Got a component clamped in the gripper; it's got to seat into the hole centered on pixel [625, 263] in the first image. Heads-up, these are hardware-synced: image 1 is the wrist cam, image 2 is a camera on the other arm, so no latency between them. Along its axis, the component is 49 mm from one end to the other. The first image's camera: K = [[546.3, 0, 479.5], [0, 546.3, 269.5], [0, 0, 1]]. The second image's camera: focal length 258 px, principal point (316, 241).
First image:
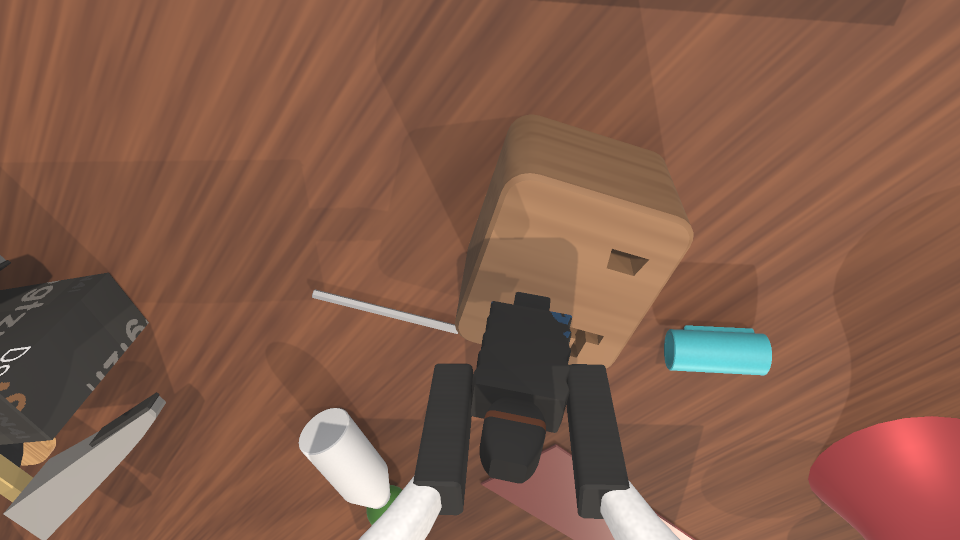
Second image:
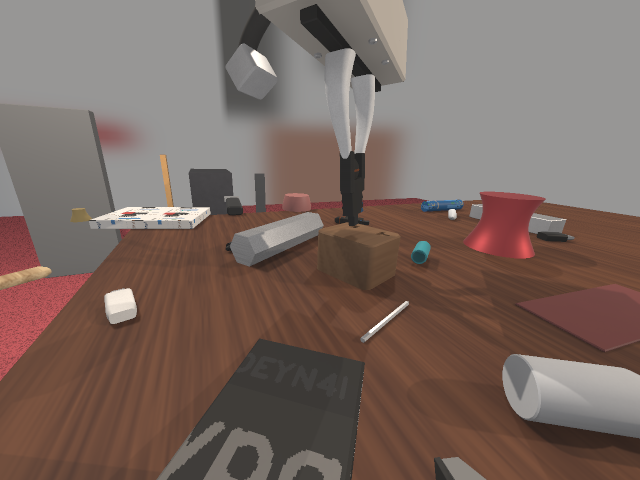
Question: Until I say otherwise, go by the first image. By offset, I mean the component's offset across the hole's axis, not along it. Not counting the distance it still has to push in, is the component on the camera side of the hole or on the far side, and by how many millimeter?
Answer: On the far side, 3 mm.
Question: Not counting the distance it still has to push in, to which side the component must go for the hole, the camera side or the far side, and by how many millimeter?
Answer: To the camera side, 3 mm.
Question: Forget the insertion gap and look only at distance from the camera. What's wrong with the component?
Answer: Too far from the camera.
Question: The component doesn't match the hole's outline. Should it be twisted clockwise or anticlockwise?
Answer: clockwise
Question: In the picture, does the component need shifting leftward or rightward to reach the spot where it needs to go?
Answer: It needs shifting rightward.
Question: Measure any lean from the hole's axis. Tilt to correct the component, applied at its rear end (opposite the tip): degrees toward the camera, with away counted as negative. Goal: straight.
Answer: -6°
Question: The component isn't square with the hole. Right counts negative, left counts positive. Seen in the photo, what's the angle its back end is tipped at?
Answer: 3°
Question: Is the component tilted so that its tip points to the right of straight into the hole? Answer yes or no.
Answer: yes
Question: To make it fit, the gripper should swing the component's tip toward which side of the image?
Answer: Left
